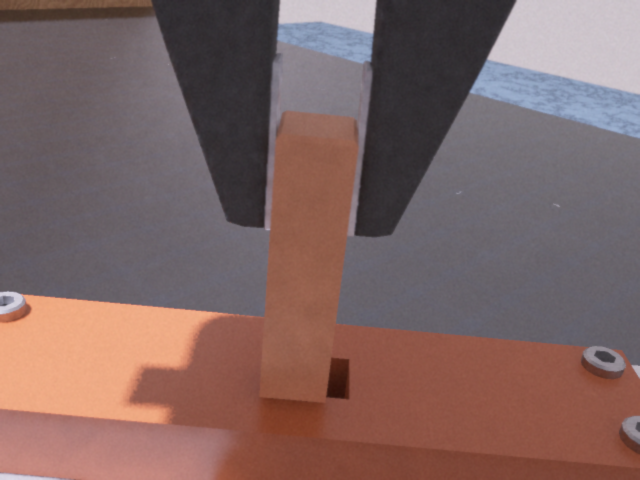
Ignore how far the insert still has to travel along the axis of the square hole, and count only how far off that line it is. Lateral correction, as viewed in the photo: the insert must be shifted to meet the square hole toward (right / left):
Right
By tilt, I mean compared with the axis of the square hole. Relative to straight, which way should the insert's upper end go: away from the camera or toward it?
Its upper end should go away from the camera.
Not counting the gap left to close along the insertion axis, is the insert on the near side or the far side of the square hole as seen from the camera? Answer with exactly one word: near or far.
near
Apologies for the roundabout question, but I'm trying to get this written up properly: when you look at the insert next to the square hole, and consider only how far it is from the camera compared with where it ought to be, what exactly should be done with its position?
Move it farther from the camera
